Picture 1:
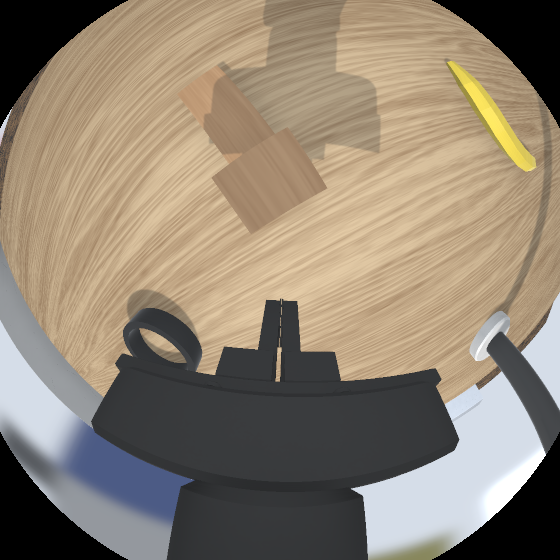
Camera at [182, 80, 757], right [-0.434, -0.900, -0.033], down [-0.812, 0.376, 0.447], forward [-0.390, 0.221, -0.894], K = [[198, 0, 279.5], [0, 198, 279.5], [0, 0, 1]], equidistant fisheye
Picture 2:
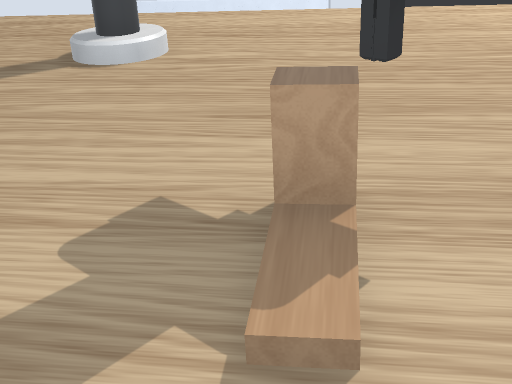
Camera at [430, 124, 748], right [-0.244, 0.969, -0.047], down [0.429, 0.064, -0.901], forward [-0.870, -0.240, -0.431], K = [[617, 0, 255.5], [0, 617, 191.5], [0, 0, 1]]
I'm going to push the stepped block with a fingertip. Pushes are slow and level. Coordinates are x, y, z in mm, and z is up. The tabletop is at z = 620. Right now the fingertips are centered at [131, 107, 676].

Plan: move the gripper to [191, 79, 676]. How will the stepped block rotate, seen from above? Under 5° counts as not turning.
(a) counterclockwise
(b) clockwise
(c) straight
a
